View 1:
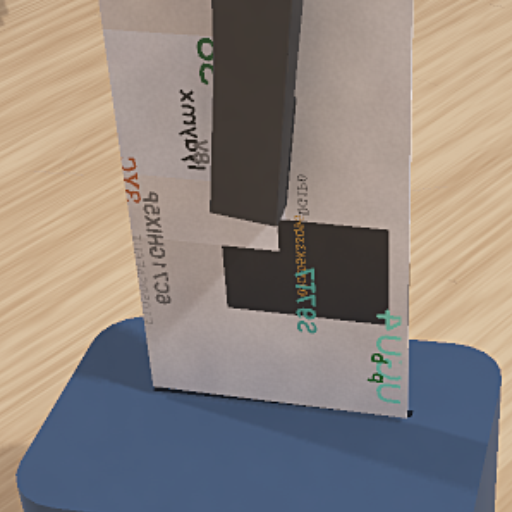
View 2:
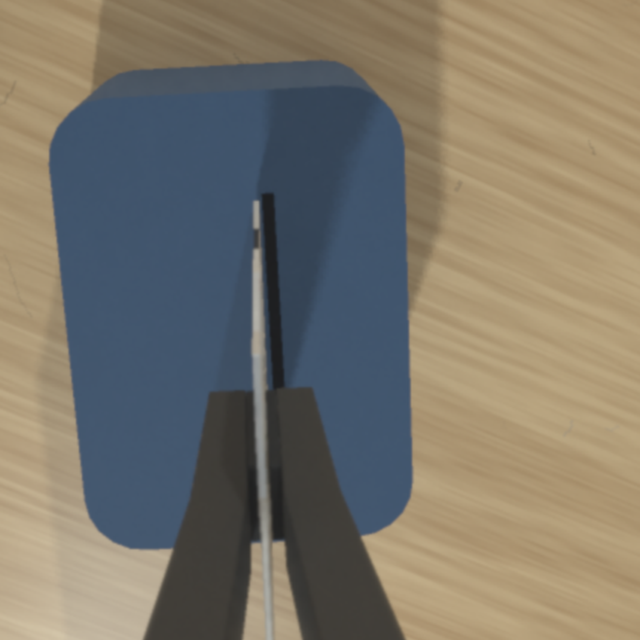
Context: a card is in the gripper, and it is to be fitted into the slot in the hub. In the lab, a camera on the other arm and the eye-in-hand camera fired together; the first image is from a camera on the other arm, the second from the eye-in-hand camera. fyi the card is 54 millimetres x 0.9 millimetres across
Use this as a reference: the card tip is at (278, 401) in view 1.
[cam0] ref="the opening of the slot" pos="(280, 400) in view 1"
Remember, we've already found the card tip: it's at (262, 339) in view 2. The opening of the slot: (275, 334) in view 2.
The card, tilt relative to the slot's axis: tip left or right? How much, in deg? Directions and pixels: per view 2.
0 degrees

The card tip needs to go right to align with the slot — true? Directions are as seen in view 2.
yes

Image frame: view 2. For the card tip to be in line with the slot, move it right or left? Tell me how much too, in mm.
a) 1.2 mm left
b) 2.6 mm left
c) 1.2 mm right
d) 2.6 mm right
d

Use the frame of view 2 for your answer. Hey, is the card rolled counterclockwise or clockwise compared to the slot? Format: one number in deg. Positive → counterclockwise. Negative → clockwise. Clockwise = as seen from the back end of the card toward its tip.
-1

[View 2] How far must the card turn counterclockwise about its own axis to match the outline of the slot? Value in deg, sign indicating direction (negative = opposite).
1

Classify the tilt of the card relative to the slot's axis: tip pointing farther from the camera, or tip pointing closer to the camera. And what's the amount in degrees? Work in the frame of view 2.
1 degree closer

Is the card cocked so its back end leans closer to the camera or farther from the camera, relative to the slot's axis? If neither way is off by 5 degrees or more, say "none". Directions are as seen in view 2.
none
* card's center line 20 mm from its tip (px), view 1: (272, 320)
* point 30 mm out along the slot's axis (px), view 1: (270, 276)
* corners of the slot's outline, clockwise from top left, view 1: (156, 383), (413, 410), (411, 417), (152, 390)
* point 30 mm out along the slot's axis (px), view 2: (279, 387)
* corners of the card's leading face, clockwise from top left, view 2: (254, 208), (259, 208), (270, 461), (265, 461)
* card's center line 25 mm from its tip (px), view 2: (263, 385)
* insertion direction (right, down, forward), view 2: [-0.04, -0.27, 0.96]
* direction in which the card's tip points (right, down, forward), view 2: [-0.03, -0.29, 0.96]
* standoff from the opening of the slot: 1.8 mm
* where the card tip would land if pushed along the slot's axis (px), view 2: (262, 336)
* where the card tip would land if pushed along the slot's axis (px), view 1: (278, 408)
